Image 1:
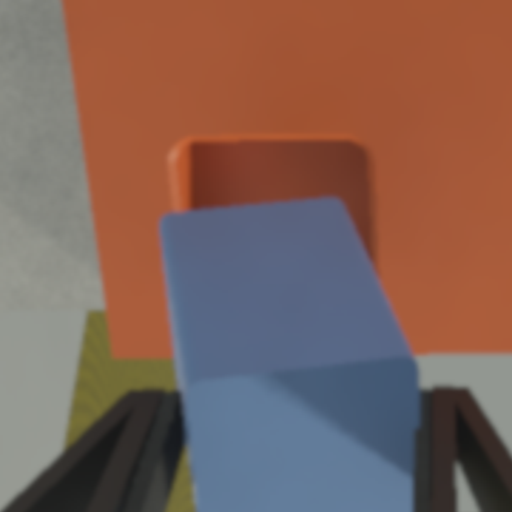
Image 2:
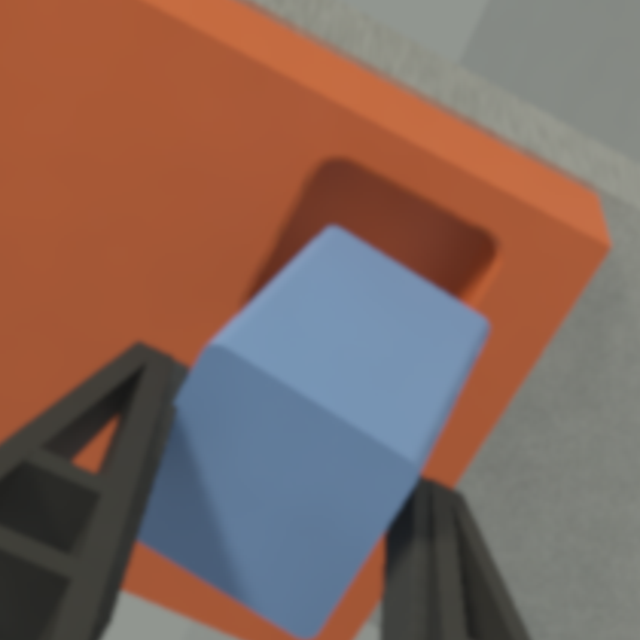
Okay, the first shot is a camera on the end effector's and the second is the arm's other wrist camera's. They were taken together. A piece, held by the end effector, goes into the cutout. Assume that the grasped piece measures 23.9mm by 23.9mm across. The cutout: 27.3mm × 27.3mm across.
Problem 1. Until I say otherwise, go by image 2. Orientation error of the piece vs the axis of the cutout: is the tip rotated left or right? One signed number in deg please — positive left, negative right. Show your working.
Tip at (366, 349)
30 mm back along its center line: (300, 441)
If it were straight, that would be at (356, 475)
The difference has a component of 57.7 px left
At about 9.35 px/mm, that's 57.7 / 9.35 = 6.2 mm
Its tail end leans asin(6.2 / 30) = 12° that way, so its tip points right
Answer: -12
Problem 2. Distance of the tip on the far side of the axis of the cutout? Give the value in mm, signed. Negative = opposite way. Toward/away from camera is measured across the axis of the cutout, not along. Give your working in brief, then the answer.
Image 2: tip at (366, 349), cutout at (370, 282)
Image 1: tip at (258, 288), cutout at (276, 232)
Let g be the gap along the axis, d the offset away from image 2's camera, and s the offset to the right in image 2
s ≈ 0.2 mm
In image 2 it looks 8.4 mm out along the axis: 0.41 g + 0.91 d = 8.4
In image 1 it looks 7.8 mm out along the axis: 0.4 g - 0.69 d + 0.6 s = 7.8
Solving: g = 19.8 mm, d = 0.3 mm
Answer: 0.3
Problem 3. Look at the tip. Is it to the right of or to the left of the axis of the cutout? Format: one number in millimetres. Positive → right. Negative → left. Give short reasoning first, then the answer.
Tip at (366, 349), cutout at (370, 282)
Gap along the axis ≈ 19.7 mm
Pushed straight in, it lands at (371, 284)
Its miss has a component of 1.6 px right
Scale that way ≈ 7.31 px/mm
Offset = 1.6 / 7.31 = 0.2 mm
Answer: 0.2
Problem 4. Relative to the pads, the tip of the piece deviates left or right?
Right
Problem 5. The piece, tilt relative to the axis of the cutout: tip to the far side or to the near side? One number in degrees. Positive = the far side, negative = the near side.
6
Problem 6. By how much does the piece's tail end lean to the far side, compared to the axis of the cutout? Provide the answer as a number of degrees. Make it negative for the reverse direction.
-6
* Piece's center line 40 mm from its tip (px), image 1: (304, 447)
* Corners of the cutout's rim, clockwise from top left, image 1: (172, 143), (367, 141), (374, 315), (191, 317)
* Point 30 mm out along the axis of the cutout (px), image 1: (252, 325)
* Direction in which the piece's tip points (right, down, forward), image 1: [-0.24, -0.48, 0.85]
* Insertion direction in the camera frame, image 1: [-0.01, -0.48, 0.88]
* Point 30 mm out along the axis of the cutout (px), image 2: (361, 386)
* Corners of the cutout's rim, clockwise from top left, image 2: (326, 153), (506, 246), (410, 400), (237, 317)
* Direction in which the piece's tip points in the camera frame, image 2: [0.18, -0.36, 0.92]
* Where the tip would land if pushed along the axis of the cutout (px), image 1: (274, 230)
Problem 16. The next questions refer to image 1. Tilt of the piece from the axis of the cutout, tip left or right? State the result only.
Left
